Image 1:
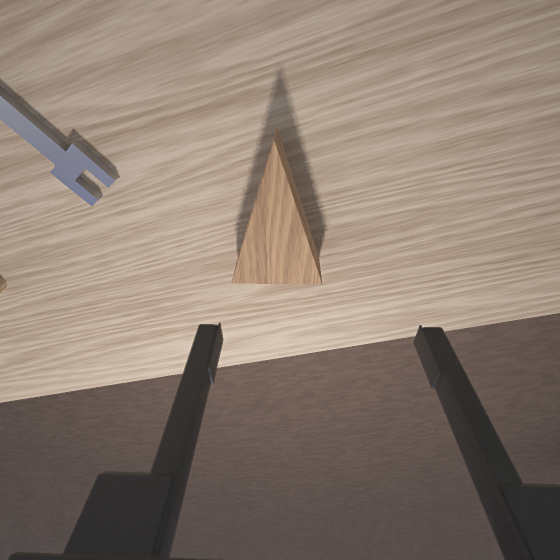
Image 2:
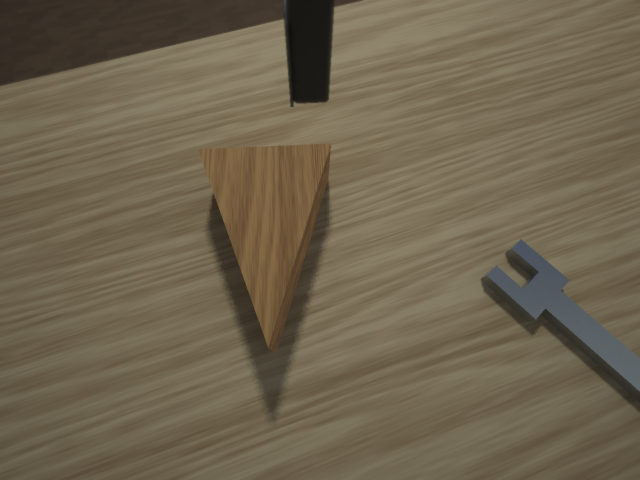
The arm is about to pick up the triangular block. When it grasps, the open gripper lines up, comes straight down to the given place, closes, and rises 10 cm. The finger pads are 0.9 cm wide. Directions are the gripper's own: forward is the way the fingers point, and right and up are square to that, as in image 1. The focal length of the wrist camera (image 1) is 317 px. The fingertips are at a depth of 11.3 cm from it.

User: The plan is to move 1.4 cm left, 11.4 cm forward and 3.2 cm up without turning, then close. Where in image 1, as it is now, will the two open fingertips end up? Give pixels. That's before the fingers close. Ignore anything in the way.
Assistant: (225, 151) and (344, 150)

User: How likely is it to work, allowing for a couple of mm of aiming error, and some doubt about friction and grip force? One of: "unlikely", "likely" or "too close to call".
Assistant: likely
